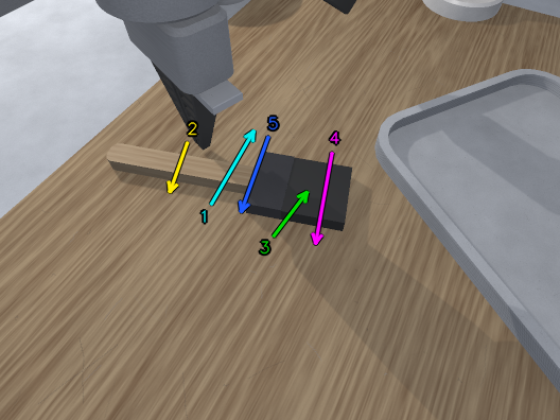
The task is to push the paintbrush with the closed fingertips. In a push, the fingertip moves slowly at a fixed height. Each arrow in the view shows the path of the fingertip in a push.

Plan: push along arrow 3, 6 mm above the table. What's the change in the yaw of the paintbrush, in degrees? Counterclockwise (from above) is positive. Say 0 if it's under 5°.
17
